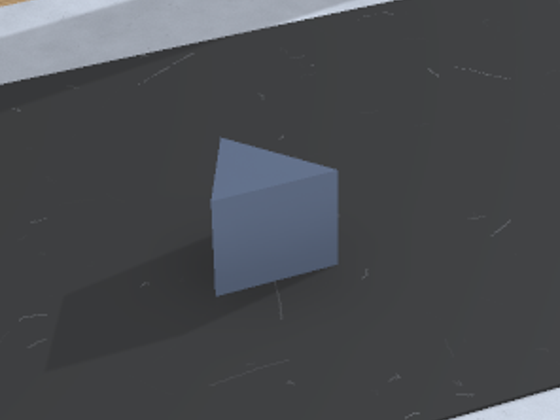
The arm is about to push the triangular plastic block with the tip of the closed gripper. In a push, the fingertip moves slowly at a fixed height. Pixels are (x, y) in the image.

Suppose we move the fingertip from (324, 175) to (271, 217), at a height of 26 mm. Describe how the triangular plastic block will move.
It slides, and turns clockwise by about 55° (seen from above).
